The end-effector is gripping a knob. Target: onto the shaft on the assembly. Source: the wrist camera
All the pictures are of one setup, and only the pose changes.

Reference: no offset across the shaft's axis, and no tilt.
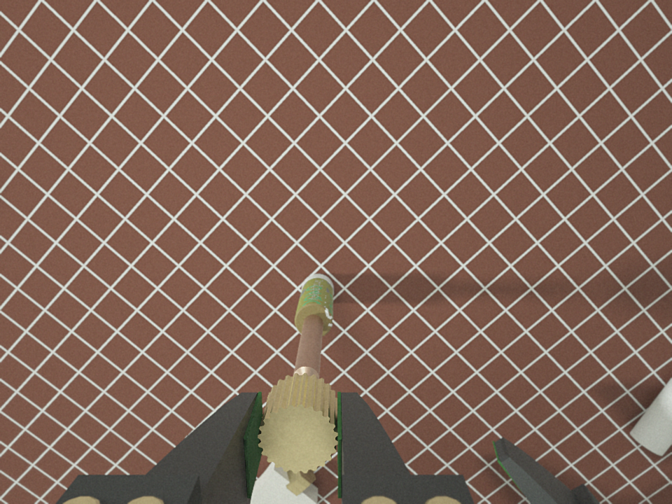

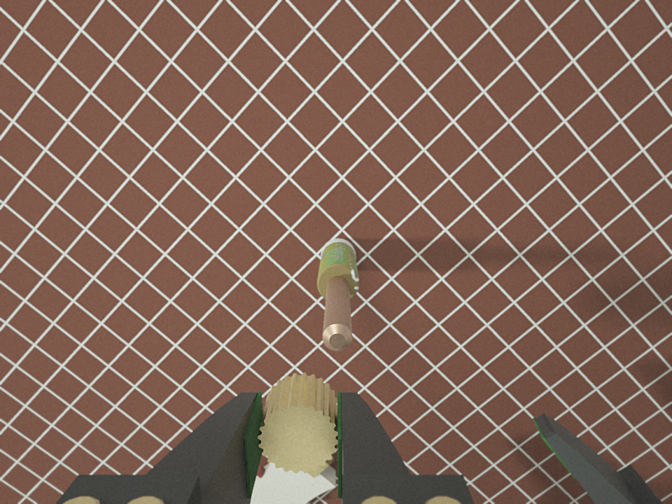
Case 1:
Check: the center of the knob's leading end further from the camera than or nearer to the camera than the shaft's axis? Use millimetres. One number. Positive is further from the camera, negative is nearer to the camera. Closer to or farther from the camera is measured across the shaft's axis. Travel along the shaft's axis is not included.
19.8

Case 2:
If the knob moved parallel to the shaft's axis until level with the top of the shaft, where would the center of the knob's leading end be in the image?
(301, 403)
